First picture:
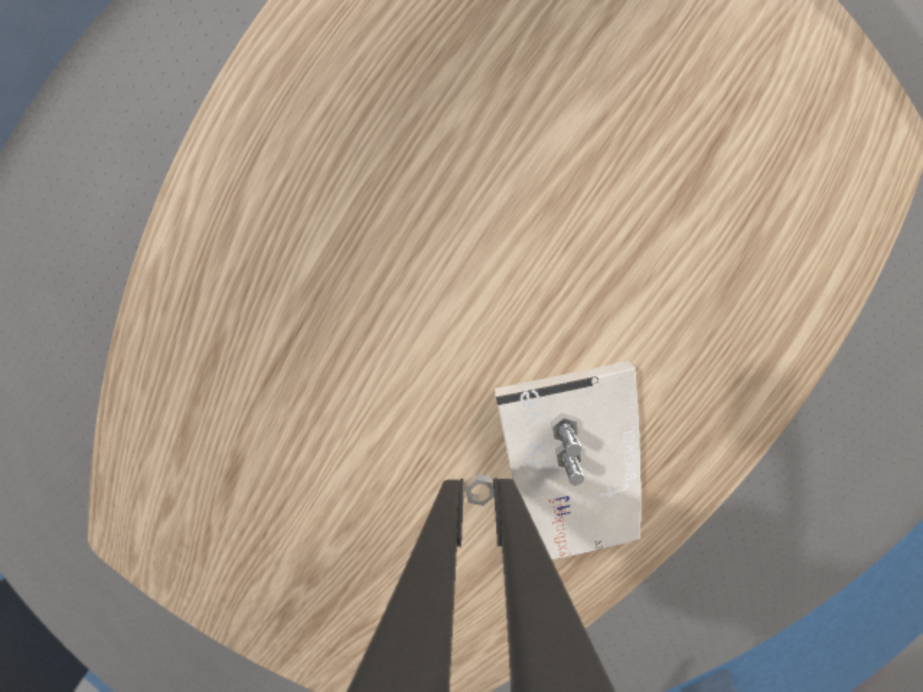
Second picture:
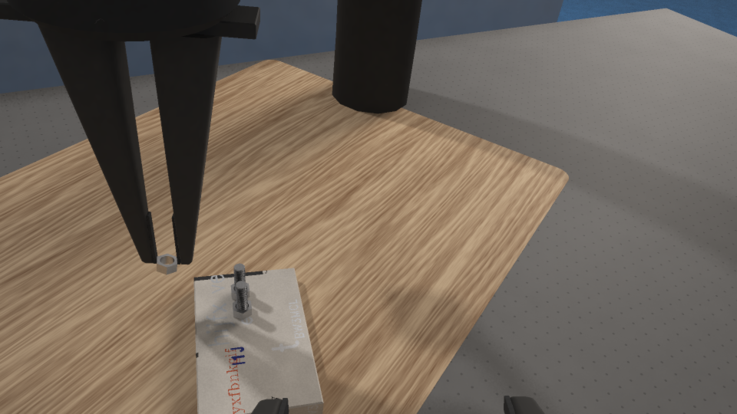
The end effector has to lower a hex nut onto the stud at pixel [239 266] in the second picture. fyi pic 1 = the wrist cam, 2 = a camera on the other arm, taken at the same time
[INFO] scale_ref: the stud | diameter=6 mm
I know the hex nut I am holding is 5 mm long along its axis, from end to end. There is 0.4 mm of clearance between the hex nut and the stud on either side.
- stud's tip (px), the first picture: [573, 450]
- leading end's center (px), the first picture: [478, 485]
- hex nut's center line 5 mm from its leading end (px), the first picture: [480, 492]
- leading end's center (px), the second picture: [166, 268]
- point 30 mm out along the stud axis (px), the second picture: [237, 223]
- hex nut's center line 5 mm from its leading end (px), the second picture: [167, 260]
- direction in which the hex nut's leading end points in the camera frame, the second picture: [-0.24, 0.83, 0.51]
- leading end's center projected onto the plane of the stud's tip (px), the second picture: [167, 277]
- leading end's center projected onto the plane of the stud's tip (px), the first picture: [477, 475]
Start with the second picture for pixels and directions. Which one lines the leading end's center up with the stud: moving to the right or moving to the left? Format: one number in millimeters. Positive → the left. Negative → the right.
-35.9
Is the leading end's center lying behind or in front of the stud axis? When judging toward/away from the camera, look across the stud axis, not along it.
in front
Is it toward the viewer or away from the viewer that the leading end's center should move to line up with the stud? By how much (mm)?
1.9 mm away
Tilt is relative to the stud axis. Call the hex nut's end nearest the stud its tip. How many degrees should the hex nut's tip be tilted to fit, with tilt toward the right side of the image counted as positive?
8.8°
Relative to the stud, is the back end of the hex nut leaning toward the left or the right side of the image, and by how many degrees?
Toward the right side, 8.8 degrees
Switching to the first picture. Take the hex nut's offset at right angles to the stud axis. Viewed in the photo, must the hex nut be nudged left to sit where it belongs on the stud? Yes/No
No
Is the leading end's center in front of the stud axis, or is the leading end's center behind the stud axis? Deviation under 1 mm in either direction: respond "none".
behind
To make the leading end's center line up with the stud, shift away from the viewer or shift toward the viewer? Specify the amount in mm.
2.3 mm toward
